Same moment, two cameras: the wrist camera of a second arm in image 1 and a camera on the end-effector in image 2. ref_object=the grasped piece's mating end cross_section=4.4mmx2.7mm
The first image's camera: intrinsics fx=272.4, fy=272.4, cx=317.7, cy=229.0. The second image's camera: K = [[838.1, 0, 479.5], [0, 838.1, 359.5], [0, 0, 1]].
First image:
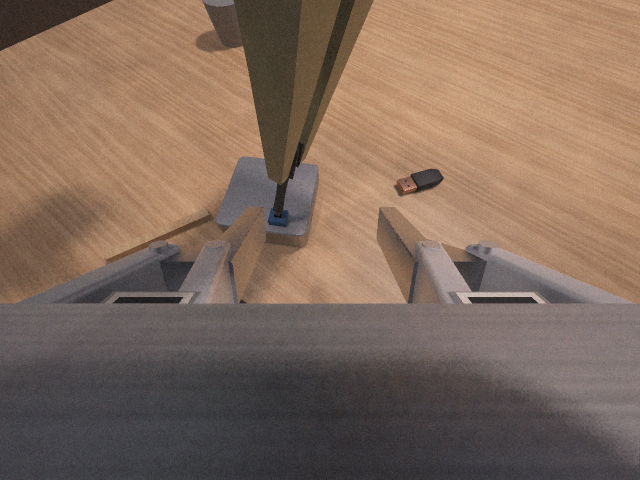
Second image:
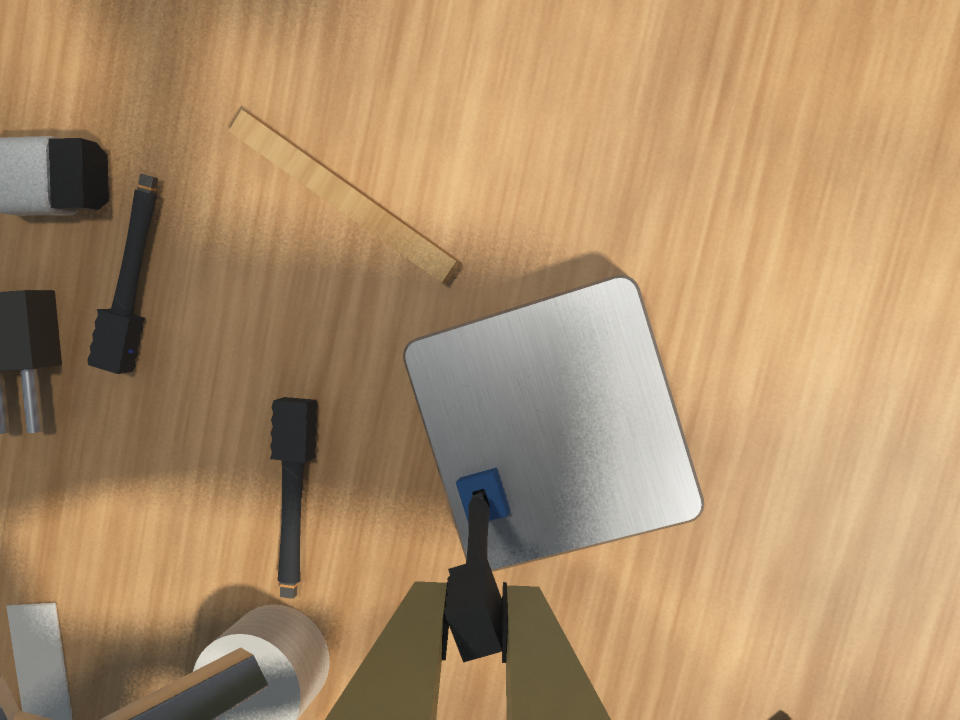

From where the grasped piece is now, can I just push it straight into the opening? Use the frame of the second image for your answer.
Not yet. Swing the grasped piece's tail end 9° left and 10° toward the top of the picture, pivoting on its tip. Then guide it straight in.
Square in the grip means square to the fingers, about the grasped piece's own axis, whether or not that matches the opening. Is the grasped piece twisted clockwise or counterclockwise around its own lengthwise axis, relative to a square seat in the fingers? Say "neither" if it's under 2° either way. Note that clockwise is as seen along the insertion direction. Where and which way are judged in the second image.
counterclockwise
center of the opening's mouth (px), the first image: (277, 215)
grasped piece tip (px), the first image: (277, 213)
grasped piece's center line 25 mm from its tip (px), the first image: (281, 190)
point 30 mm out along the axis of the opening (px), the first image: (270, 189)
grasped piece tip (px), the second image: (479, 501)
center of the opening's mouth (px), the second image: (480, 499)
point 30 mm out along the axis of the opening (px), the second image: (456, 533)
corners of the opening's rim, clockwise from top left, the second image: (471, 492), (484, 488), (490, 507), (477, 510)
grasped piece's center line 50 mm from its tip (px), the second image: (475, 608)
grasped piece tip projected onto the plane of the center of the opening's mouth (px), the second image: (480, 499)
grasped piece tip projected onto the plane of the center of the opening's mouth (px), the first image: (277, 215)
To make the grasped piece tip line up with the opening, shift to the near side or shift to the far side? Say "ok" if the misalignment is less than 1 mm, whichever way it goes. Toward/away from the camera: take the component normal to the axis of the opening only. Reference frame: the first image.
ok
